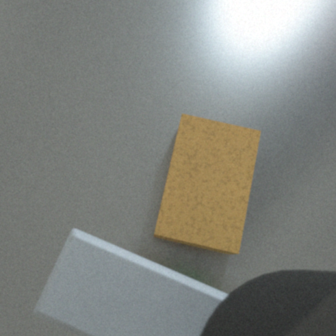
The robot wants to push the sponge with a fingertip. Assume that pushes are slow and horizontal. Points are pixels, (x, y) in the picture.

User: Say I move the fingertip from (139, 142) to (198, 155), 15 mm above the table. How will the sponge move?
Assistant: It slides, and turns clockwise by about 20° (seen from above).
